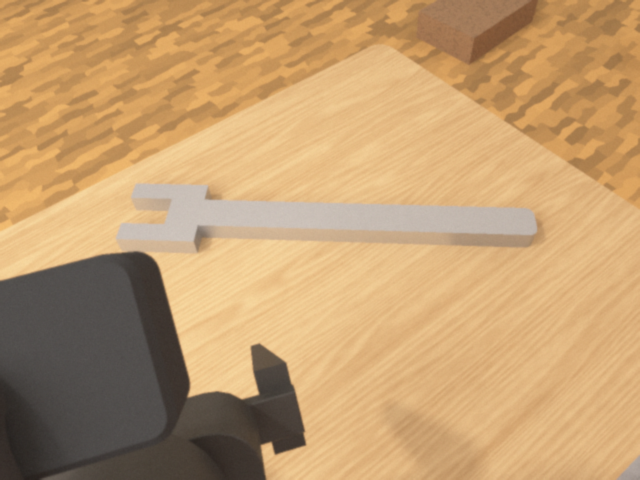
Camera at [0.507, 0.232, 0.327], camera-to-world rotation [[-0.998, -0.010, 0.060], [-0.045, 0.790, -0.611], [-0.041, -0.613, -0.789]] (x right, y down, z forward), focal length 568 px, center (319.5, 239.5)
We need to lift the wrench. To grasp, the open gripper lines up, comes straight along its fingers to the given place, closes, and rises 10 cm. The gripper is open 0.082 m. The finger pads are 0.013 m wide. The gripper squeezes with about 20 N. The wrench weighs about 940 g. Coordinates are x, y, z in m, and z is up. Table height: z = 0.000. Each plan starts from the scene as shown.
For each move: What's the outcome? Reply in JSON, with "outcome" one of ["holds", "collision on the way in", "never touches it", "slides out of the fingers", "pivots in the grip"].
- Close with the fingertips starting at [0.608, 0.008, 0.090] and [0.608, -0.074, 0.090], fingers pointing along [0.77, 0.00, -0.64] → {"outcome": "never touches it"}
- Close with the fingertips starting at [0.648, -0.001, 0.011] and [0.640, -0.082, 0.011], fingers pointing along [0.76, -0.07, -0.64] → {"outcome": "pivots in the grip"}
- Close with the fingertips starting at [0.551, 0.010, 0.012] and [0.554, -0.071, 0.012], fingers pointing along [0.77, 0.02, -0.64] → {"outcome": "holds"}
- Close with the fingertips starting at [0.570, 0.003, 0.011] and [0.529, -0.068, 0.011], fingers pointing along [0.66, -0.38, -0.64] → {"outcome": "slides out of the fingers"}
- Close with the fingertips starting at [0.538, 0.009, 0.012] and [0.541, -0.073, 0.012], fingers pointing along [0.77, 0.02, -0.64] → {"outcome": "holds"}
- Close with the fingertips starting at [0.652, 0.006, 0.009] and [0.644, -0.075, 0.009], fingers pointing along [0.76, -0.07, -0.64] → {"outcome": "pivots in the grip"}
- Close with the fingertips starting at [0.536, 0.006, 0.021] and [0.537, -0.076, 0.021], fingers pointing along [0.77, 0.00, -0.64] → {"outcome": "never touches it"}
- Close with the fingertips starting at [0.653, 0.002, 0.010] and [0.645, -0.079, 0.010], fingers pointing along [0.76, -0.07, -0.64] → {"outcome": "pivots in the grip"}
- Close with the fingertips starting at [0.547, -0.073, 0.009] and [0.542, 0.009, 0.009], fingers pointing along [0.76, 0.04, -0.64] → {"outcome": "holds"}
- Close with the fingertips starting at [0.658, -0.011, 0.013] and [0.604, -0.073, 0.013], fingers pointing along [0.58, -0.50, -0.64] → {"outcome": "collision on the way in"}
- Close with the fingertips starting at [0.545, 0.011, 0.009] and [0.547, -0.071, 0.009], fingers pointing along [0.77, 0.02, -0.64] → {"outcome": "holds"}
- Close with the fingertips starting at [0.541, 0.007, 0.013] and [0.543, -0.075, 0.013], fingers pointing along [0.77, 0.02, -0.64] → {"outcome": "holds"}
